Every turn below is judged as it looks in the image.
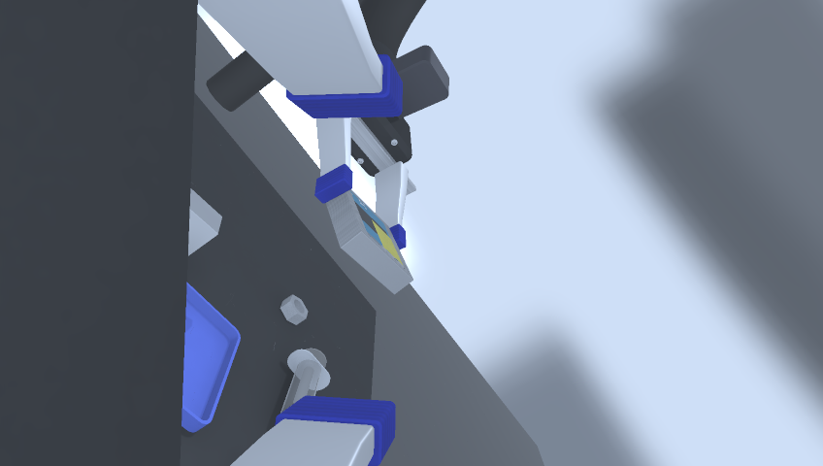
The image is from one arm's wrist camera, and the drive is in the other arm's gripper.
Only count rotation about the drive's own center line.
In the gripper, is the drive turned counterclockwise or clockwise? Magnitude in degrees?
Counterclockwise, 1.9°
